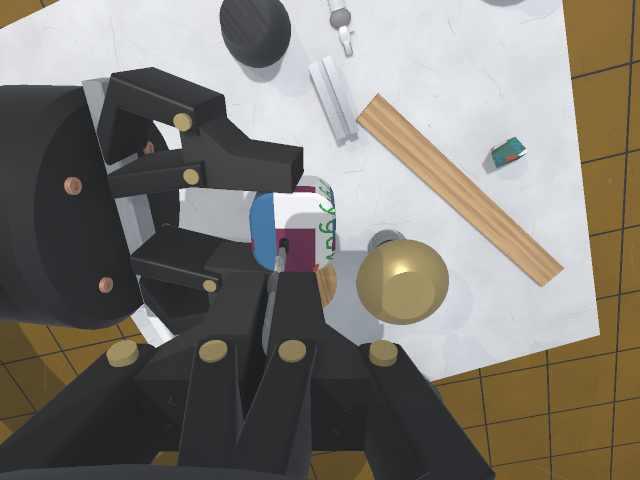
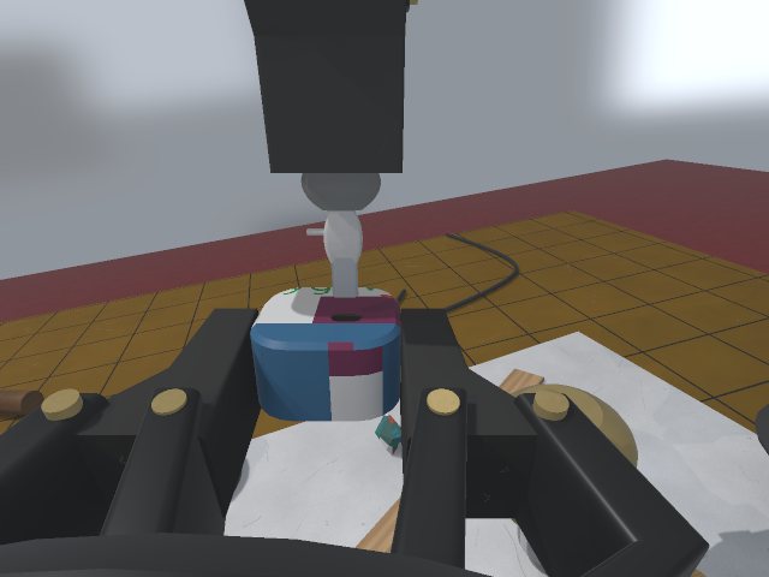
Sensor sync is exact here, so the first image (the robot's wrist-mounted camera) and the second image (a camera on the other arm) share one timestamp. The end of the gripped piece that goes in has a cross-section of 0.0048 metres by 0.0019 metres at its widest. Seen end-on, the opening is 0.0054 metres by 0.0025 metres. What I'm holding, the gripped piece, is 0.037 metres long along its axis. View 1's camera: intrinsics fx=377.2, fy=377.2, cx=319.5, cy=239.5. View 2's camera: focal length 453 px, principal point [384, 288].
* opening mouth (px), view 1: [284, 246]
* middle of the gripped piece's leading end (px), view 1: [282, 253]
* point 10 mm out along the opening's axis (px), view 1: [281, 263]
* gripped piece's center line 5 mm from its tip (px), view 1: [281, 262]
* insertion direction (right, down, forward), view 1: [0.00, -0.48, 0.88]
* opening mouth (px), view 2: [346, 317]
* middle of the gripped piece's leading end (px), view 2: [345, 295]
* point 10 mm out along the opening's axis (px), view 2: [344, 268]
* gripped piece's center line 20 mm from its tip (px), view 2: [341, 187]
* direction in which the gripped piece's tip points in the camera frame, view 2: [0.00, 0.92, 0.39]
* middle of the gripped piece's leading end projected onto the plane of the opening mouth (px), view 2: [346, 317]
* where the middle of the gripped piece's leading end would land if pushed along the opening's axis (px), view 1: [284, 246]
